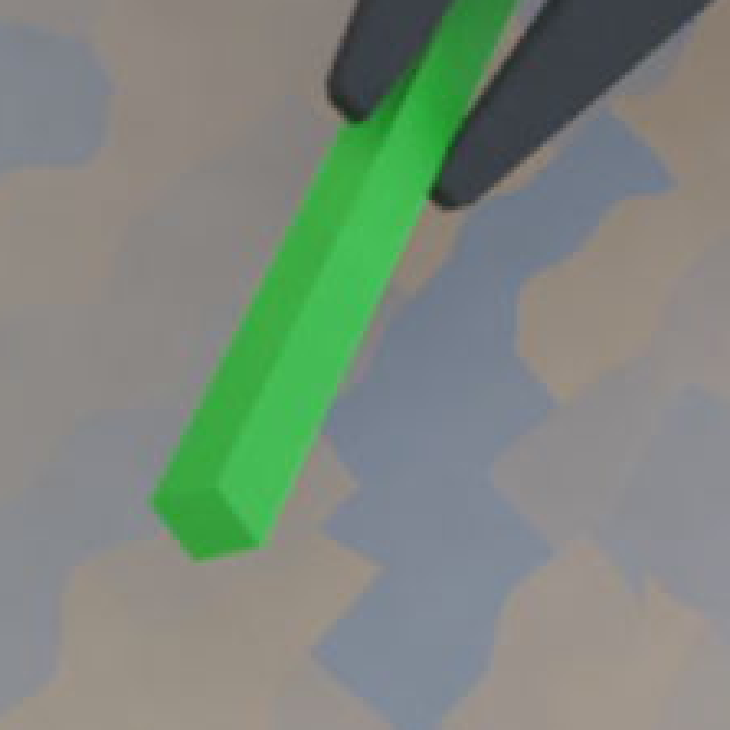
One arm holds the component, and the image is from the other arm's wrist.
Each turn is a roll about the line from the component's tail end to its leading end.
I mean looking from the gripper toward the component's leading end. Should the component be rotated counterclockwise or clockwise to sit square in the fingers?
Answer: clockwise

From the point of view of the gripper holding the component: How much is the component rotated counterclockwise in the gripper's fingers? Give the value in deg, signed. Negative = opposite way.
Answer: 17.3

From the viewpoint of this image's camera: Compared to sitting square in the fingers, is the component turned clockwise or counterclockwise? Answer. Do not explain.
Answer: clockwise

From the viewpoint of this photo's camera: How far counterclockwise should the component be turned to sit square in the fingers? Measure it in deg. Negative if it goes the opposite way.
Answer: 17.3
